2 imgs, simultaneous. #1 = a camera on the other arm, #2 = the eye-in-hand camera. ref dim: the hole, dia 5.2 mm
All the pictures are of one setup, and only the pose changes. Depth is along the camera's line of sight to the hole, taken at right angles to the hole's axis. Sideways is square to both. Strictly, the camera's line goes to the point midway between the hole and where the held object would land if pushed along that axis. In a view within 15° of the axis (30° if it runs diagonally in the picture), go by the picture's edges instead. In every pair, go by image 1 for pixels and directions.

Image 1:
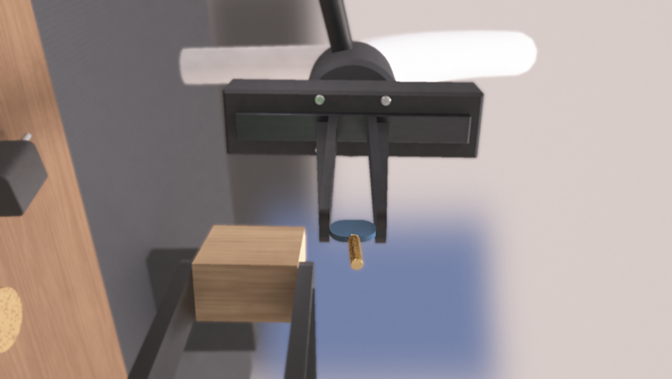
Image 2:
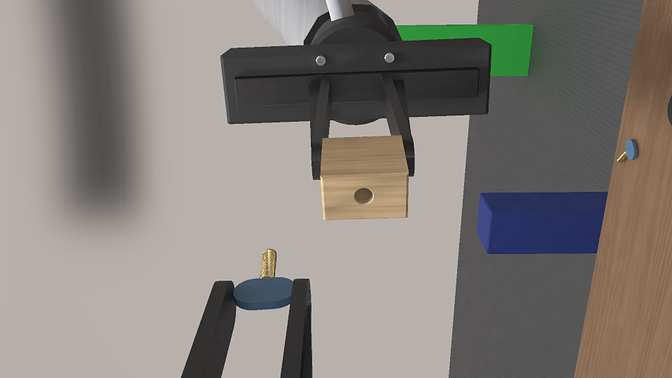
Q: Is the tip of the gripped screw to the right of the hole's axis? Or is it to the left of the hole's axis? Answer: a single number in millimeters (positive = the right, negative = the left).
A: 27.8
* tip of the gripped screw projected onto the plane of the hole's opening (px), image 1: (357, 284)
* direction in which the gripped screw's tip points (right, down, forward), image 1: [0.04, 0.45, -0.89]

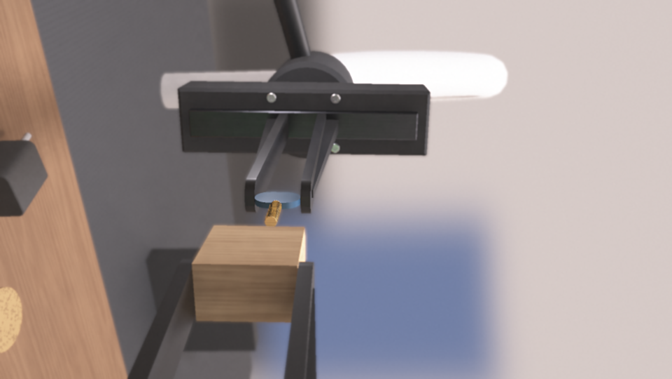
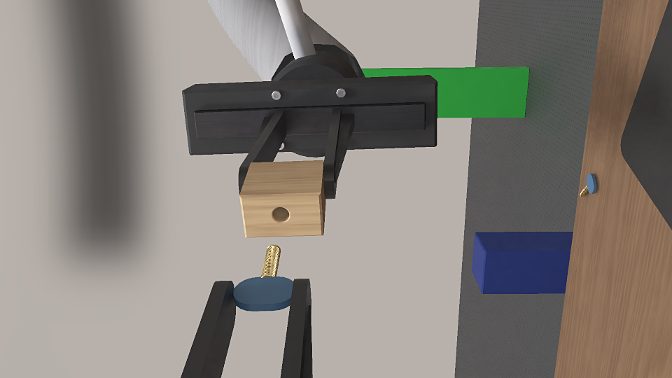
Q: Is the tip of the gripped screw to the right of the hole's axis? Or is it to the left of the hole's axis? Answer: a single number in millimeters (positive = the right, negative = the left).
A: 0.0
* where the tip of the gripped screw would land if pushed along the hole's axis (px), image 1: (261, 248)
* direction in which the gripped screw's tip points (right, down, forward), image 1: [-0.02, 0.32, -0.95]

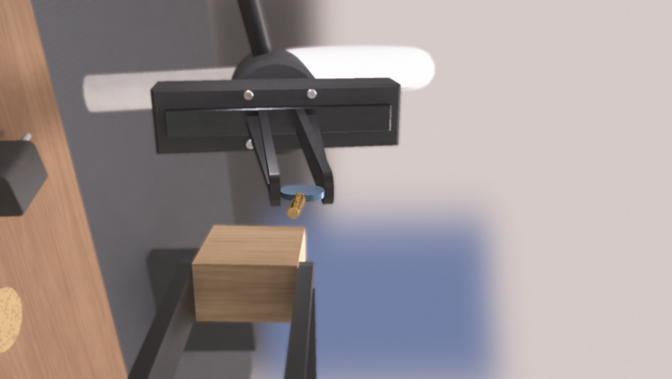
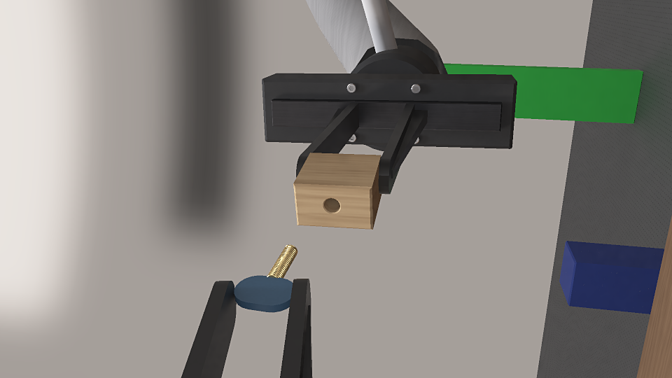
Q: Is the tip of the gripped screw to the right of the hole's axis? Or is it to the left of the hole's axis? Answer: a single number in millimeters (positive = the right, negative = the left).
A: 5.9
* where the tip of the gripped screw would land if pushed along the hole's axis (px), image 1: (284, 247)
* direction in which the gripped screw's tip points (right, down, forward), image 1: [-0.10, 0.32, -0.94]

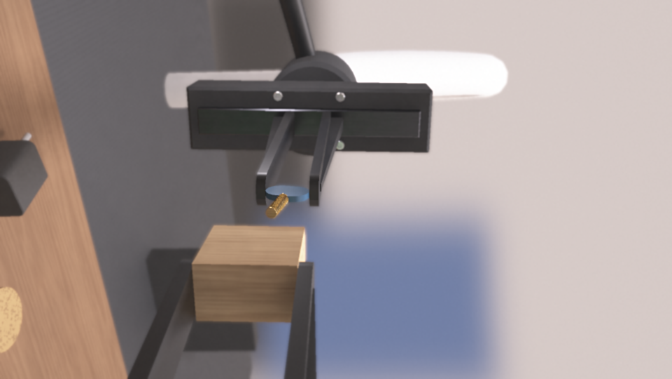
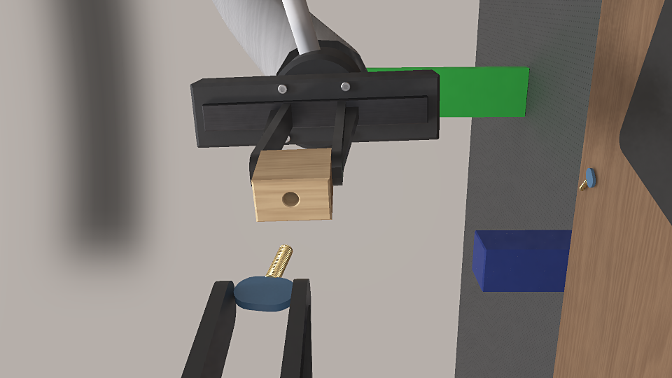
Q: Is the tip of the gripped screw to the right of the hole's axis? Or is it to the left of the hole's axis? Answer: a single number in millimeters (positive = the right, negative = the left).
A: -0.8
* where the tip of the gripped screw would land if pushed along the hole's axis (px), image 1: (258, 250)
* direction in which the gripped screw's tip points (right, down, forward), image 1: [-0.20, 0.31, -0.93]

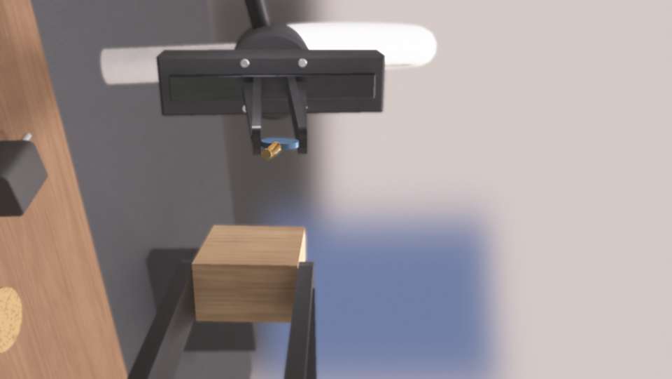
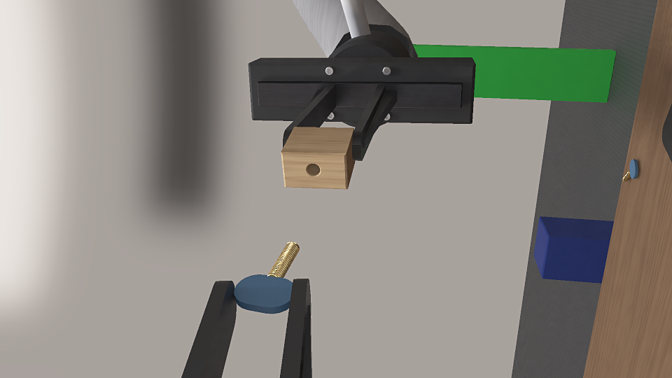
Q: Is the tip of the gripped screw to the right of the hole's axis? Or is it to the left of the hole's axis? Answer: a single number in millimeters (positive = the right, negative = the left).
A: -9.9
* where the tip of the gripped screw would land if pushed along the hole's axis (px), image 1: (235, 216)
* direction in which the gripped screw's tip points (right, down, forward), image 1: [-0.17, 0.28, -0.95]

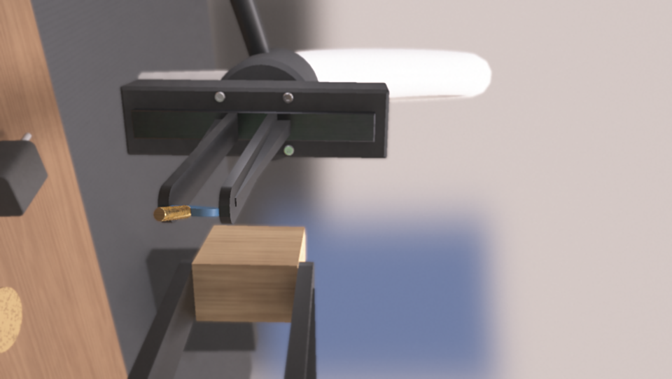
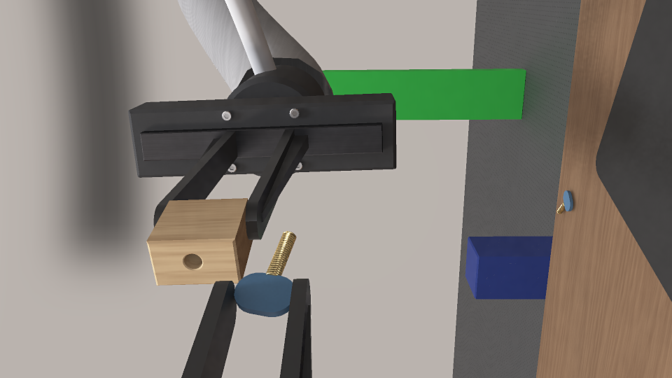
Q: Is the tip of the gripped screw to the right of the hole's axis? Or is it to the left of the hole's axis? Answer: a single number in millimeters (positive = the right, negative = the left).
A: -28.8
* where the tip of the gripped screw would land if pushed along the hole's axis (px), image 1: (157, 216)
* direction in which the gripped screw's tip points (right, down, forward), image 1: [-0.27, 0.01, -0.96]
